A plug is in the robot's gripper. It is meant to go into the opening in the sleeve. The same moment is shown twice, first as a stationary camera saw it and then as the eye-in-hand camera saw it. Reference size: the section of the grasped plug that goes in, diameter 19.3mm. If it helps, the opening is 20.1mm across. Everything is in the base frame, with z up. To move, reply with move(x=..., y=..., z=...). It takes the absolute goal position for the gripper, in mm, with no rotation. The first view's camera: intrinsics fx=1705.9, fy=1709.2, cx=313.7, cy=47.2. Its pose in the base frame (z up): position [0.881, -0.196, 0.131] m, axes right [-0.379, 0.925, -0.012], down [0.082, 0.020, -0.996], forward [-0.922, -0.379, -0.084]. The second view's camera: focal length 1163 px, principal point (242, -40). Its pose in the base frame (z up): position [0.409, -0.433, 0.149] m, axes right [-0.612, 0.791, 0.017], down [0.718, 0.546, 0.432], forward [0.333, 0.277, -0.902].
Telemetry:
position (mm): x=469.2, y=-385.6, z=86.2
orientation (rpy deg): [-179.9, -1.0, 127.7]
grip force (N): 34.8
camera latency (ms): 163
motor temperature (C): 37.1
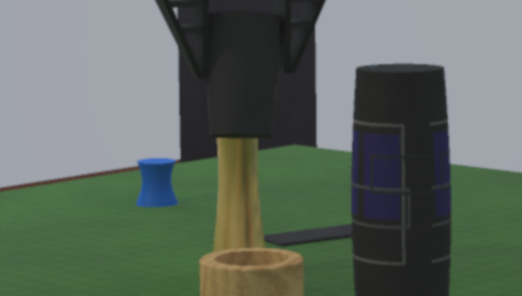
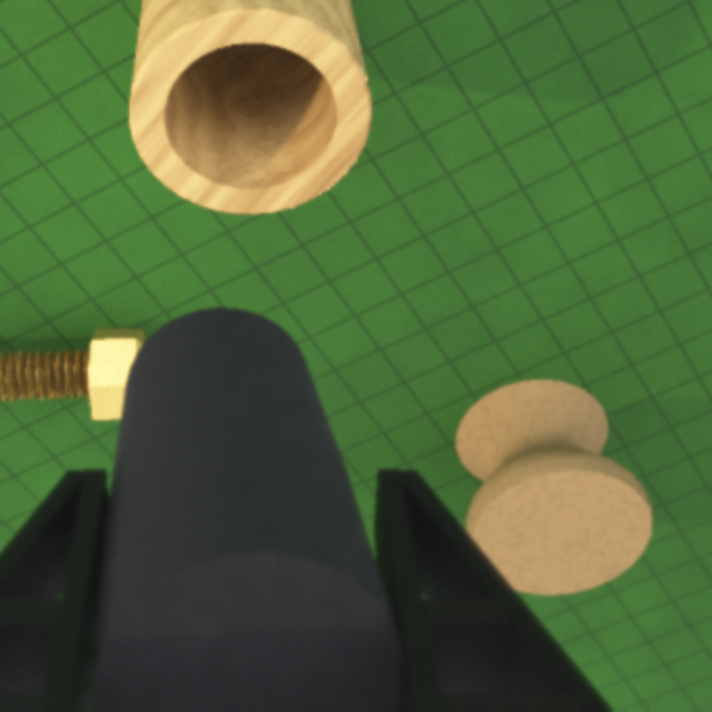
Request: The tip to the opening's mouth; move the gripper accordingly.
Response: move(x=461.4, y=-386.8, z=51.9)
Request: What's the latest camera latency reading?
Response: 163 ms
